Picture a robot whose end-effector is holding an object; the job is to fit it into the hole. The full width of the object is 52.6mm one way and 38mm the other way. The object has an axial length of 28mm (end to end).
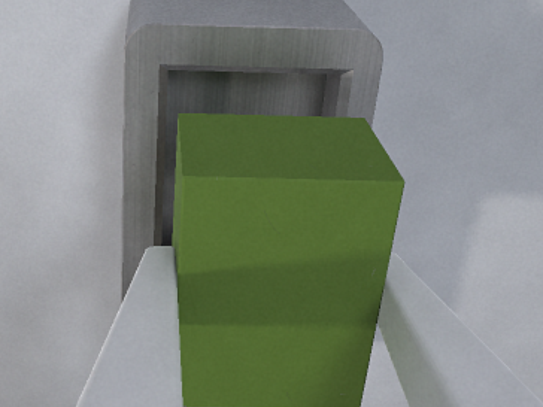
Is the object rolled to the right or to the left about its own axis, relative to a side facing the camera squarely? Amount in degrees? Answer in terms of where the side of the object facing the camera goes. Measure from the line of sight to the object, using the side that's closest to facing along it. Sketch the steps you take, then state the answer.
Across its leading end, its midline runs from (175, 222) to (344, 226)
Square to the camera, that would run from (177, 242) to (344, 205)
So it's rolled about 16° to the right
Answer: 16 deg right

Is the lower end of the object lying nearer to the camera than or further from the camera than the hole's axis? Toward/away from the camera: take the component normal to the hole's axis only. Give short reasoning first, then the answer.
Leading end at (259, 224), hole at (246, 181)
Gap along the axis ≈ 15.0 mm
Pushed straight in, it lands at (251, 190)
Its miss has a component of 10.0 px further from the camera
Scale that way ≈ 3.67 px/mm
Offset = 10.0 / 3.67 = 2.7 mm
Answer: Further

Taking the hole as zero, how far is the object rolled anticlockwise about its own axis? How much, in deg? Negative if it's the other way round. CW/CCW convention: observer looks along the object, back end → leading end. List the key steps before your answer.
Across its leading end, its midline runs from (175, 222) to (344, 226)
Matched to the hole, that would run from (175, 222) to (344, 226)
So it's rolled about 0°
Answer: 0
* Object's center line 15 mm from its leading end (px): (269, 264)
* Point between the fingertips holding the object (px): (268, 262)
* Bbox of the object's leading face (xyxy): [170, 114, 361, 319]
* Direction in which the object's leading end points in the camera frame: [0.00, -0.42, 0.91]
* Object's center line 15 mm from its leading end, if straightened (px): (269, 264)
